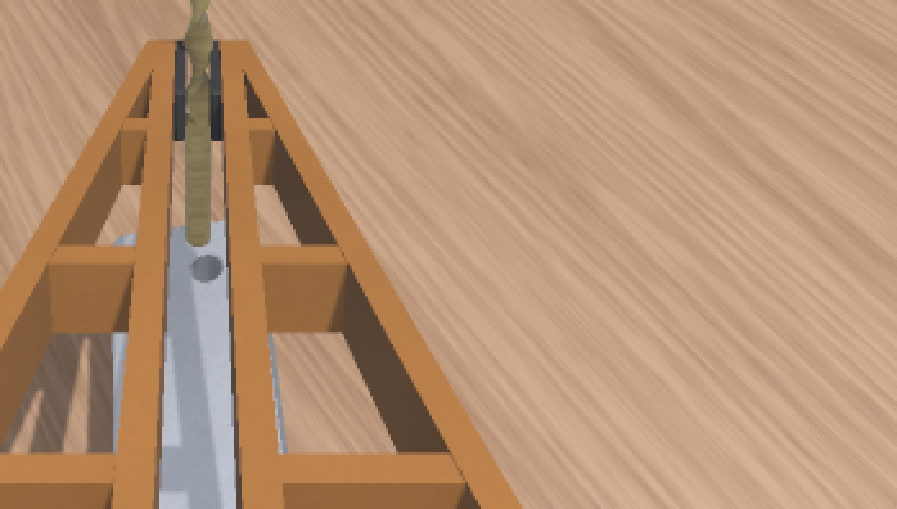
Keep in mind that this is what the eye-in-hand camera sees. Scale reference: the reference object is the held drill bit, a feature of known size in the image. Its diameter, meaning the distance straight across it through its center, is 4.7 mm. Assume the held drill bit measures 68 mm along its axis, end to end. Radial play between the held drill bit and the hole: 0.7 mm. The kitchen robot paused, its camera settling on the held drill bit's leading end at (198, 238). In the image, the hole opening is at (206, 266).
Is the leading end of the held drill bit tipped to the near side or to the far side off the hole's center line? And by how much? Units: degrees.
3.4° to the near side
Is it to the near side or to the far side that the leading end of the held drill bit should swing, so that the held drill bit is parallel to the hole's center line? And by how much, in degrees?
3.4° to the far side
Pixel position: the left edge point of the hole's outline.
(190, 271)
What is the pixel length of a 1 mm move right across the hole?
5.3
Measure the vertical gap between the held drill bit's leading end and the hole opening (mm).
8
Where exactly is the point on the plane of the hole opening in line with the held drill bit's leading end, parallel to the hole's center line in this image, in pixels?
(204, 264)
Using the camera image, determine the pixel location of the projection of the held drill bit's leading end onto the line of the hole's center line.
(199, 241)
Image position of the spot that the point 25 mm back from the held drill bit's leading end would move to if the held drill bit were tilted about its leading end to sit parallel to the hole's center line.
(175, 153)
